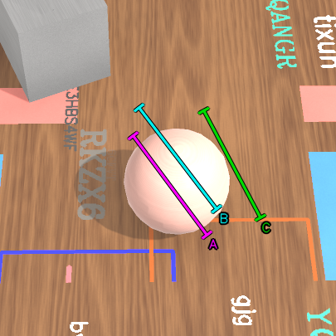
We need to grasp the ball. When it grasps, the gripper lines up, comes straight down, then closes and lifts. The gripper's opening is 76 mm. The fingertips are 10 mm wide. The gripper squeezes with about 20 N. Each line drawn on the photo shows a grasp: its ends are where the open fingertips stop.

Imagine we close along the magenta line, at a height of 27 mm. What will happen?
It's held firmly, and lifts cleanly.
